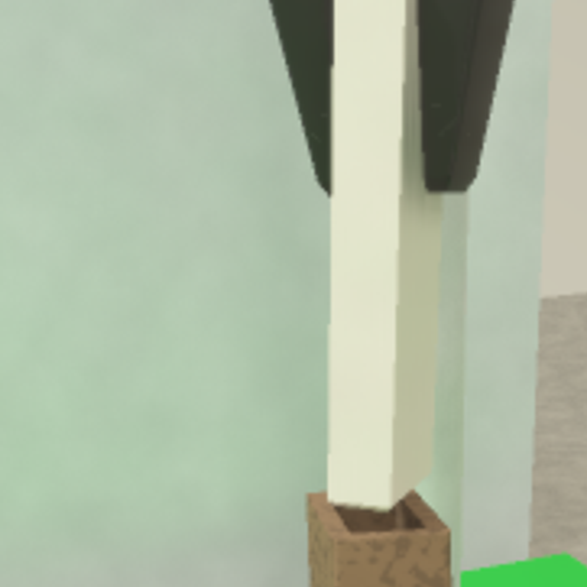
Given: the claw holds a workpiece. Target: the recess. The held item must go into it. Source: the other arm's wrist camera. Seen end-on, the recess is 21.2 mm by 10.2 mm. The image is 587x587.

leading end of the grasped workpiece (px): x=381, y=490
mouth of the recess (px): x=374, y=511
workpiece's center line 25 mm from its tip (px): x=386, y=304
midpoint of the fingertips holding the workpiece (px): x=398, y=194
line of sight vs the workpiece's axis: 74°
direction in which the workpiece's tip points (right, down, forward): [-0.01, 0.94, 0.33]
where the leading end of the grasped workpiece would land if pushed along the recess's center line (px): x=382, y=515
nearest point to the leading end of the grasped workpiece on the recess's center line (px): x=373, y=487
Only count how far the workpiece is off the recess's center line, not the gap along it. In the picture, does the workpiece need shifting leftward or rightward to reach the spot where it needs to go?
It needs shifting leftward.
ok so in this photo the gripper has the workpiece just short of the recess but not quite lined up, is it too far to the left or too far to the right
too far to the right
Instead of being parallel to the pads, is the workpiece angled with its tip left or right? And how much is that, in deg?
4° left
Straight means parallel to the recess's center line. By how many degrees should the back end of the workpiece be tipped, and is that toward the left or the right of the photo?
3°, toward the left.
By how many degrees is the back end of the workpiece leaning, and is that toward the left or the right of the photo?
3°, toward the right.
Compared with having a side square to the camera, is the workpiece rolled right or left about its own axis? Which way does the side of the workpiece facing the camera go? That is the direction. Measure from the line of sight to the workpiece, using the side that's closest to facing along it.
left
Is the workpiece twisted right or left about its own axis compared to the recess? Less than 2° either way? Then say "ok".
left
